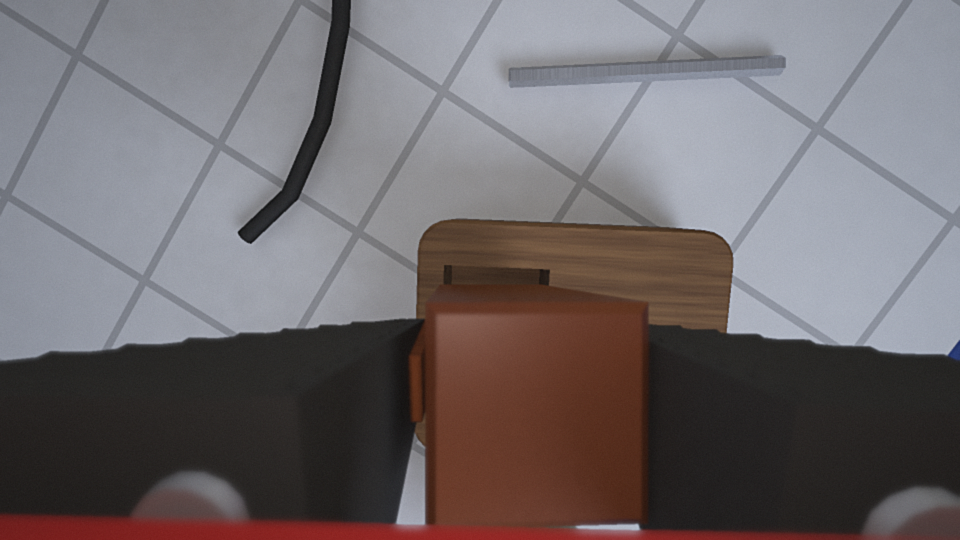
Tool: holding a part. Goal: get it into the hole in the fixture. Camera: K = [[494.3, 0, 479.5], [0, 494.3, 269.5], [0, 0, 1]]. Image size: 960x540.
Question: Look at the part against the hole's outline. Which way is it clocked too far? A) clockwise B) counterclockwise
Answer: B
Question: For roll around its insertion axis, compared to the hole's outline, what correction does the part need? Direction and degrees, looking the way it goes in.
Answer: Clockwise 2.1°
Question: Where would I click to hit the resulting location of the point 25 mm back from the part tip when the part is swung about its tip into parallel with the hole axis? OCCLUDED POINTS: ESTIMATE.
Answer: (489, 368)
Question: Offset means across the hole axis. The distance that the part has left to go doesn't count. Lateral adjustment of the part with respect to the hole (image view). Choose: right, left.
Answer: Right
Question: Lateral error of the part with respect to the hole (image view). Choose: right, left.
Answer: Left
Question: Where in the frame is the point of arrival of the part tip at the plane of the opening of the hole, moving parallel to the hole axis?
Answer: (490, 325)
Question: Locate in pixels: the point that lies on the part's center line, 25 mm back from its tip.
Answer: (501, 353)
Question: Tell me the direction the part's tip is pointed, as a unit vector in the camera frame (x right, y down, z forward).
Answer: [-0.06, 0.00, 1.00]
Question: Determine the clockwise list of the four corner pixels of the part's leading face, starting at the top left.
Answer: (445, 289), (535, 289), (535, 379), (444, 380)
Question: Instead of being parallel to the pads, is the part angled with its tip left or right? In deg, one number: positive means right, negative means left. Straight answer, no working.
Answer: -5.1
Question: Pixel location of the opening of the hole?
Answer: (494, 319)
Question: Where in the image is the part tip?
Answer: (490, 334)
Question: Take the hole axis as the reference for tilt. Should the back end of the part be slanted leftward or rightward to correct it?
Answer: It should be slanted leftward.
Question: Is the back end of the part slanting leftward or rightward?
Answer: It slants rightward.
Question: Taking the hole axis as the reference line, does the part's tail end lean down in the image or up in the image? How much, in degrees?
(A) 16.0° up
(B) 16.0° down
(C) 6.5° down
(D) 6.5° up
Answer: D
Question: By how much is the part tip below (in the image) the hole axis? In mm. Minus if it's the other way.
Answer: 1.6
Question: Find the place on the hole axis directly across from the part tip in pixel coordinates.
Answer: (494, 327)
